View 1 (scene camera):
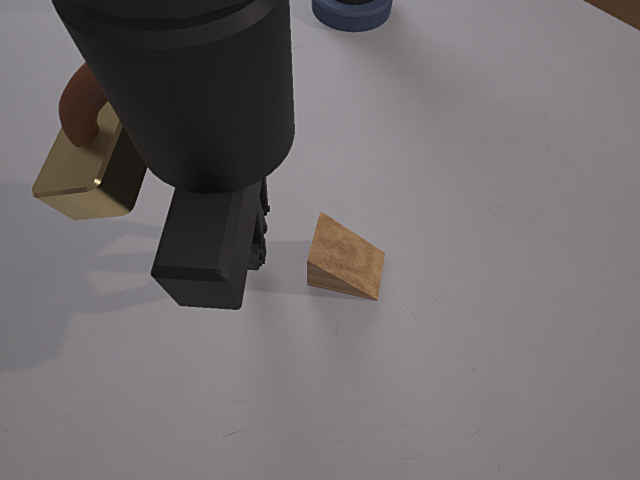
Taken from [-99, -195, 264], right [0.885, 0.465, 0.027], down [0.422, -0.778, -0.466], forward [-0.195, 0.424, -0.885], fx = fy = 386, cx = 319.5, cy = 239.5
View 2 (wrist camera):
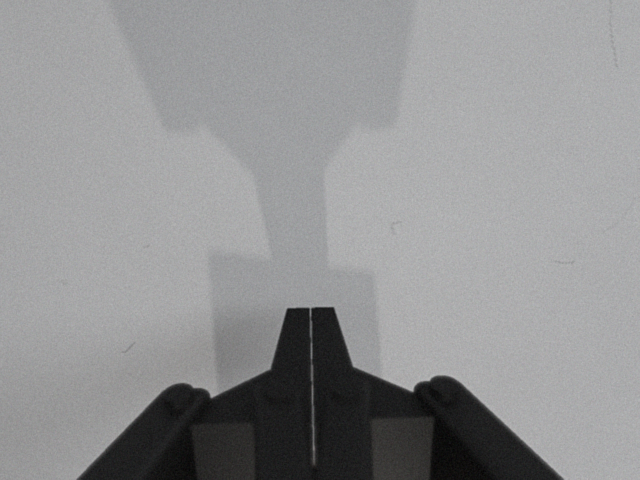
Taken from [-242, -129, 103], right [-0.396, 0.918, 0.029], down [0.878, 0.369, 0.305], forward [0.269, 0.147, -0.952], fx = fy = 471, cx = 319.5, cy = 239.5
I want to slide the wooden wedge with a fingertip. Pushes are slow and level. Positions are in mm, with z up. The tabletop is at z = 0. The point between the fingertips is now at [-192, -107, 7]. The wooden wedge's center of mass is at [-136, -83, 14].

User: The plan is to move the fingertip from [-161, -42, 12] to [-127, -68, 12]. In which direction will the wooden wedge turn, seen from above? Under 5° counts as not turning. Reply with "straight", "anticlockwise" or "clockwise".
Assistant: clockwise
